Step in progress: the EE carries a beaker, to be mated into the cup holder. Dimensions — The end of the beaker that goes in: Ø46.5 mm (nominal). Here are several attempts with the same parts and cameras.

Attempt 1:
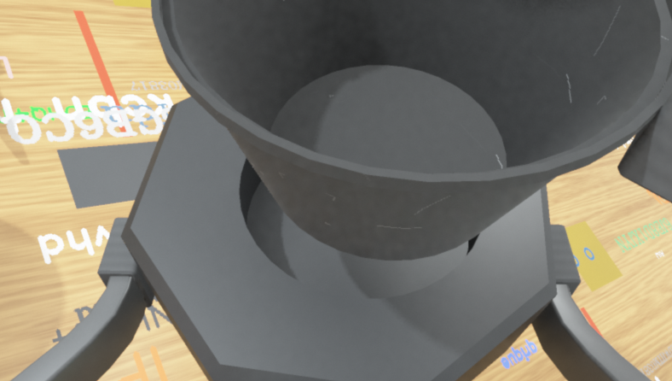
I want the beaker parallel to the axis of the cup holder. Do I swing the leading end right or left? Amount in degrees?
Left, 1 degree
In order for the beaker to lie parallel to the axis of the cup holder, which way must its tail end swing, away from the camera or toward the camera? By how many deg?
0 degrees
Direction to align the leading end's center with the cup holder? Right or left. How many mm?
Left, 3.5 mm
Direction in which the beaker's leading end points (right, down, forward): [-0.01, 0.55, 0.83]
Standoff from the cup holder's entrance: 12.1 mm

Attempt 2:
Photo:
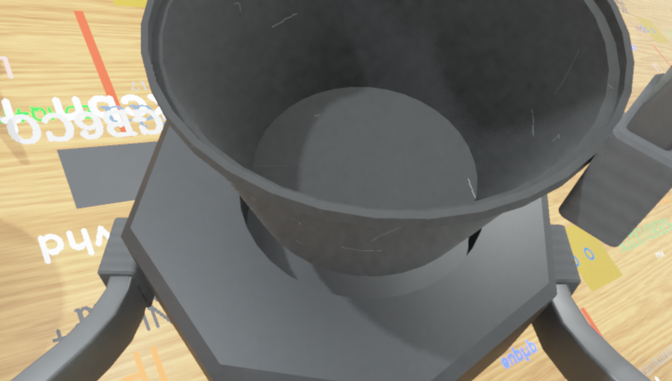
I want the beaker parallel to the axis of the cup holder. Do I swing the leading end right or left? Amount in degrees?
0 degrees
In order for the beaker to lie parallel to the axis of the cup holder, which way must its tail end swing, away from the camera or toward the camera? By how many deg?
0 degrees
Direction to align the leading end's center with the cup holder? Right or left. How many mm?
0.0 mm
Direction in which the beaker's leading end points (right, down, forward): [-0.02, 0.54, 0.84]
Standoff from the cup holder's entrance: 4.7 mm

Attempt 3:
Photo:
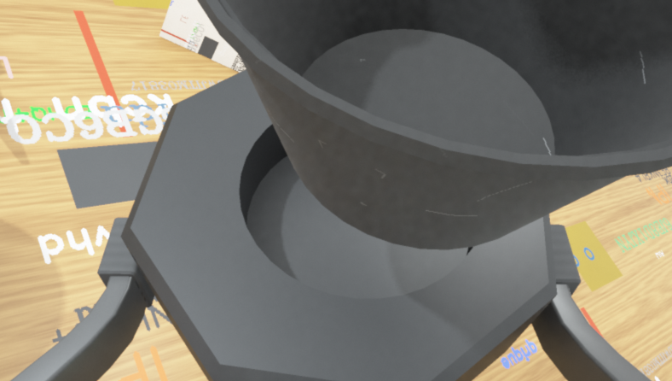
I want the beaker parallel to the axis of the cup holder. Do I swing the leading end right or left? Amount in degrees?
Right, 3 degrees
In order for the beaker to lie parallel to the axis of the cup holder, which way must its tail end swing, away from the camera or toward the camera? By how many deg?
Away, 2 degrees
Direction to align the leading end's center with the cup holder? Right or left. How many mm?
Left, 8.6 mm
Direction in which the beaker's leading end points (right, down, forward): [-0.07, 0.51, 0.86]
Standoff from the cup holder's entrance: 23.1 mm

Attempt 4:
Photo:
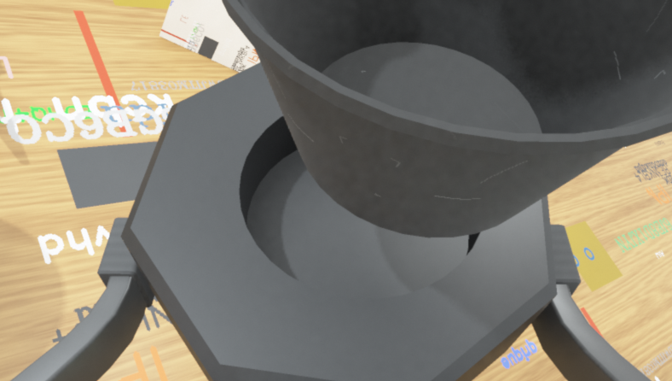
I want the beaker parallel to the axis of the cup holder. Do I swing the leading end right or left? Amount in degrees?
Right, 2 degrees
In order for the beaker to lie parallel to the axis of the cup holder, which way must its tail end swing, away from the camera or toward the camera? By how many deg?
Toward, 1 degree
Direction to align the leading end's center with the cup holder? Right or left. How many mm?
Left, 9.1 mm
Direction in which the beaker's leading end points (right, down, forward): [-0.06, 0.55, 0.84]
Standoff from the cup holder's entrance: 16.3 mm

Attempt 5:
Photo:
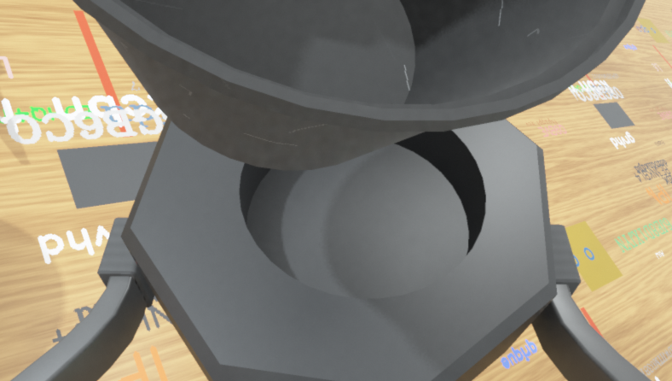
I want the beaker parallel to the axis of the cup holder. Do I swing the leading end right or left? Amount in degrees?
Right, 14 degrees
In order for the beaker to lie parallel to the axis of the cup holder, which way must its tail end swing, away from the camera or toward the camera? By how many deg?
Away, 13 degrees
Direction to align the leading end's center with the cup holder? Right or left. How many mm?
Right, 15.5 mm
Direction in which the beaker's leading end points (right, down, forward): [-0.26, 0.32, 0.91]
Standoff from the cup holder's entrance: 35.5 mm

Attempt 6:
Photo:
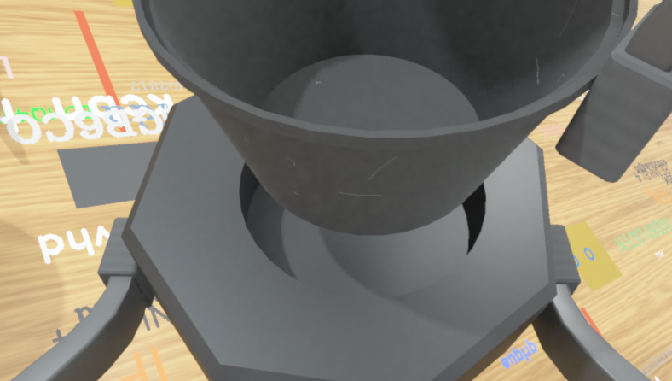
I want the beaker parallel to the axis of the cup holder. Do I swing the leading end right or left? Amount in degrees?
Left, 2 degrees
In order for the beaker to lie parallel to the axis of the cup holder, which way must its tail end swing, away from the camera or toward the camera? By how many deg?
Toward, 1 degree
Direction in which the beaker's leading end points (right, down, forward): [0.02, 0.57, 0.82]
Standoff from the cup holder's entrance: 10.6 mm

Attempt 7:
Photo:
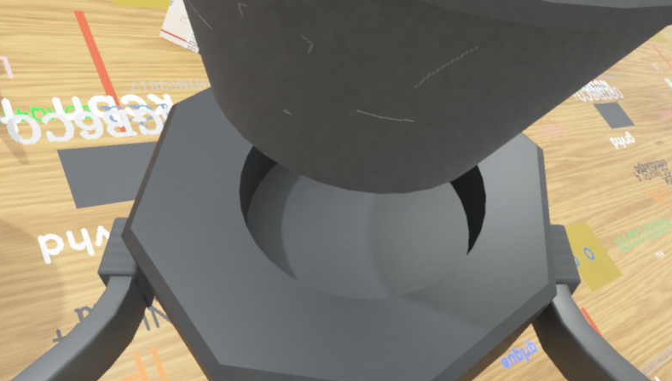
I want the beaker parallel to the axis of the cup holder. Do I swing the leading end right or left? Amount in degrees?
Right, 10 degrees
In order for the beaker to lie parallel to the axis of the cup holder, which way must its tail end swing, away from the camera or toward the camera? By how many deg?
Toward, 4 degrees
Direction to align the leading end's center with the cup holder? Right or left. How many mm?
Right, 3.1 mm
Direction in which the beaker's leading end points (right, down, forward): [-0.20, 0.57, 0.80]
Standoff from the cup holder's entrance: 32.1 mm

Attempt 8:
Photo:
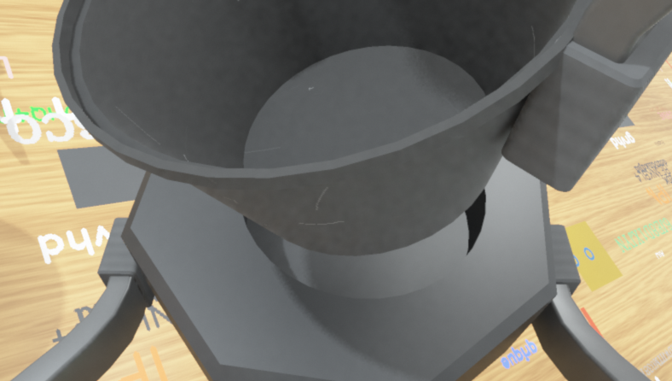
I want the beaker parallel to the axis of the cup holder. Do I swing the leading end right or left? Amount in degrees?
Left, 15 degrees
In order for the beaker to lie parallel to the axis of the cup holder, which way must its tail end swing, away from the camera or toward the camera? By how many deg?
Away, 2 degrees
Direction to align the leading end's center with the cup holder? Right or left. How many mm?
Right, 0.9 mm
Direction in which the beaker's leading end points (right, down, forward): [0.24, 0.53, 0.82]
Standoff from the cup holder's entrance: 17.9 mm
